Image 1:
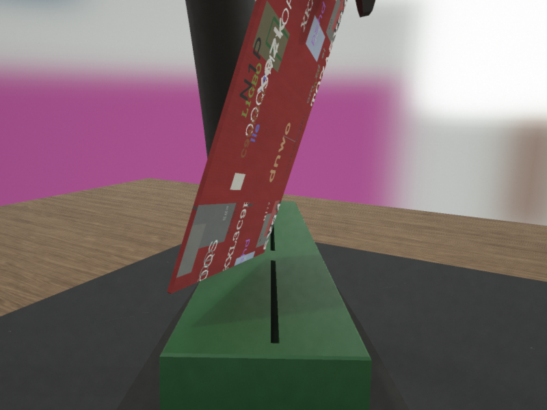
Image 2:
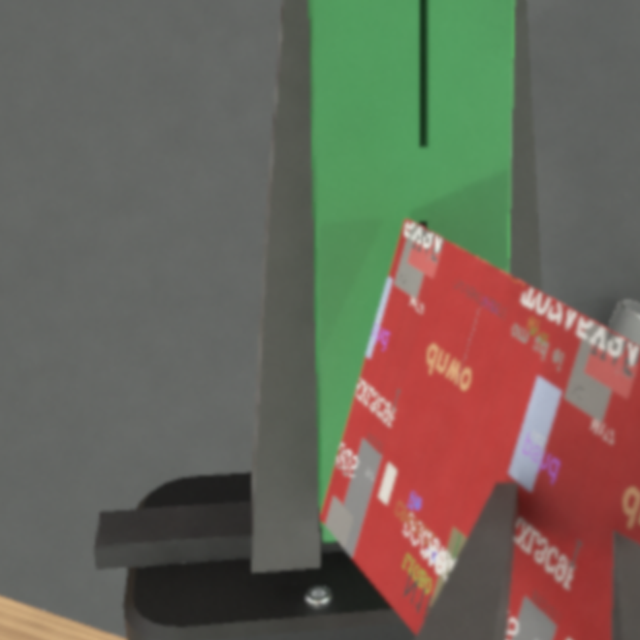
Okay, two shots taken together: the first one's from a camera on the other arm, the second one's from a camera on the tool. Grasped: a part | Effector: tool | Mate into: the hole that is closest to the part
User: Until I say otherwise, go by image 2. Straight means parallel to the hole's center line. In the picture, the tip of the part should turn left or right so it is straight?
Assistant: right

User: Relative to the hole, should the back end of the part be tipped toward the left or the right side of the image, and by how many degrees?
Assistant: Toward the left side, 16 degrees

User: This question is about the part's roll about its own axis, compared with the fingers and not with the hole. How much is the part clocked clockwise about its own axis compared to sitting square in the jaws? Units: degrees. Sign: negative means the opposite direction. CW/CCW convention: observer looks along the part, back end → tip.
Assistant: +17

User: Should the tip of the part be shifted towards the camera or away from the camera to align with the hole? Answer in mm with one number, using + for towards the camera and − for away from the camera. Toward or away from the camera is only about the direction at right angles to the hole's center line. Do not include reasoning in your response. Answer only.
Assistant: -4.9

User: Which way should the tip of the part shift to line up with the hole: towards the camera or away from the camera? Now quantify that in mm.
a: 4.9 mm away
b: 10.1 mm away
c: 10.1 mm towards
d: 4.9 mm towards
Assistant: a

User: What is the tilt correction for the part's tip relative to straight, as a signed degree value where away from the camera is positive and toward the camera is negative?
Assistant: +4°

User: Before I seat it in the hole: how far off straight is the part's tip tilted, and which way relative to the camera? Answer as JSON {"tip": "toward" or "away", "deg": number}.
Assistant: {"tip": "toward", "deg": 4}

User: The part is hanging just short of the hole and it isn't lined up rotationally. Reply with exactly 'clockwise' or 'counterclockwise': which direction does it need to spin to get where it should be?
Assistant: counterclockwise

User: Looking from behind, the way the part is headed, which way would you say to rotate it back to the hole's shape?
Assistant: Counterclockwise.
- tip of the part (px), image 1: [227, 267]
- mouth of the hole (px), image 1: [273, 290]
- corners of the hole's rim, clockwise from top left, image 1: [270, 261], [275, 261], [279, 340], [270, 340]
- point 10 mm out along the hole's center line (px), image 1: [274, 247]
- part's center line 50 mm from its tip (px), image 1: [295, 55]
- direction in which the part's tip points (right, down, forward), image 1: [-0.31, 0.94, 0.11]
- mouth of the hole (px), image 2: [423, 371]
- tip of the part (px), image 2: [363, 370]
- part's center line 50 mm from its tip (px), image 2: [493, 482]
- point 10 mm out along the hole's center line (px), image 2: [430, 391]
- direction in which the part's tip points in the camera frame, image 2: [-0.50, -0.26, 0.83]
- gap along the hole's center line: 4.4 mm
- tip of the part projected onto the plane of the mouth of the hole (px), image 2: [361, 362]
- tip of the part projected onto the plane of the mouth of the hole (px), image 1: [227, 286]

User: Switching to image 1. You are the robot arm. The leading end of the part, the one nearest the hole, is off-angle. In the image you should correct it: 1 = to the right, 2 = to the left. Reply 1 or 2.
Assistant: 1

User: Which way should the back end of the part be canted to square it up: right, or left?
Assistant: It should be canted left.
